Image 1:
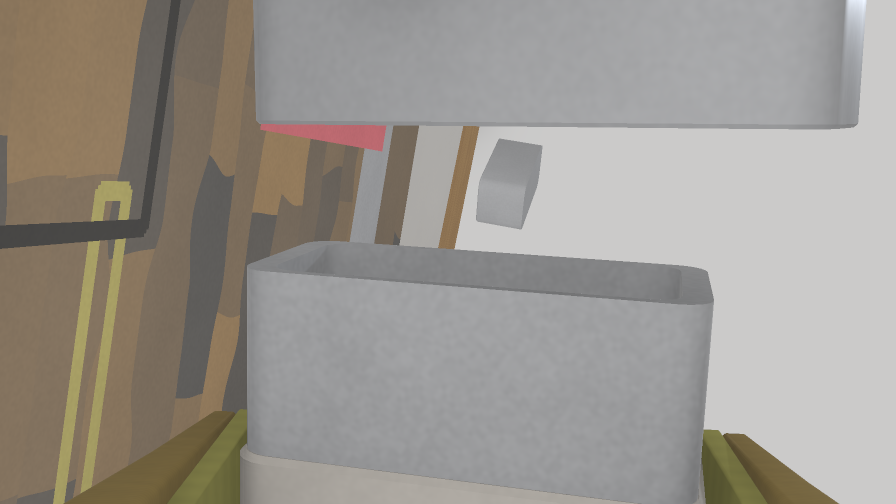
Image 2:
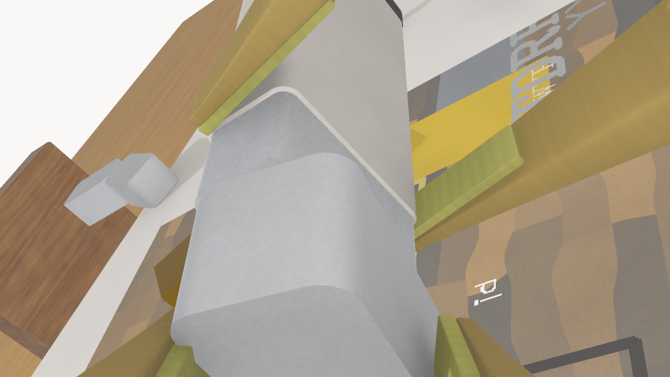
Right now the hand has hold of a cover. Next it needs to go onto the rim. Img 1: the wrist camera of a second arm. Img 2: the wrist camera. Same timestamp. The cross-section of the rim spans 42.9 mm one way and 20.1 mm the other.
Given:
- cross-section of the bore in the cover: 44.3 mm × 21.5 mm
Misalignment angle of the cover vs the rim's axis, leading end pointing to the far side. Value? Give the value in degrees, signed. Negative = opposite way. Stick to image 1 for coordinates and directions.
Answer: -1

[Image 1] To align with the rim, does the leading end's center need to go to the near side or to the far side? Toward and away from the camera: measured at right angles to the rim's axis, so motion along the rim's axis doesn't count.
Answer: far side

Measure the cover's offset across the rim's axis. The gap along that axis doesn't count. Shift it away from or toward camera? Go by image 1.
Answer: Away

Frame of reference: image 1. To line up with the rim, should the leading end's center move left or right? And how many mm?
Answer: left, 5 mm

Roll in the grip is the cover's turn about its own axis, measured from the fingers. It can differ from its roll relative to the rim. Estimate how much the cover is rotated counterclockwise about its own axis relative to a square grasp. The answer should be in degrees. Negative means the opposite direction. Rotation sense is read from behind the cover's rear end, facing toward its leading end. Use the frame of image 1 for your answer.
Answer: +26

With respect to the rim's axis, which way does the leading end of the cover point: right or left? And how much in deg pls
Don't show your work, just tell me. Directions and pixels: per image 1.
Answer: right, 2 degrees

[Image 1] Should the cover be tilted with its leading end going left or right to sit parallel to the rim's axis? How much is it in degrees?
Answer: left, 2 degrees

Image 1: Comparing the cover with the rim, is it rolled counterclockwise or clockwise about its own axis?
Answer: clockwise
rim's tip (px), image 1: [483, 268]
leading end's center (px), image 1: [546, 125]
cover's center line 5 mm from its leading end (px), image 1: [547, 64]
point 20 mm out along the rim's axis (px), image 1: [492, 59]
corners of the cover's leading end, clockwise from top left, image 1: [232, 123], [381, 123], [862, 127], [833, 129]
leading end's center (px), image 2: [333, 270]
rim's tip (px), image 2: [312, 250]
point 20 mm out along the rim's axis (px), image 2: [305, 345]
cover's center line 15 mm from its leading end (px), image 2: [330, 356]
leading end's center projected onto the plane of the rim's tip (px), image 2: [336, 204]
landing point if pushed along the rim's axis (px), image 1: [537, 294]
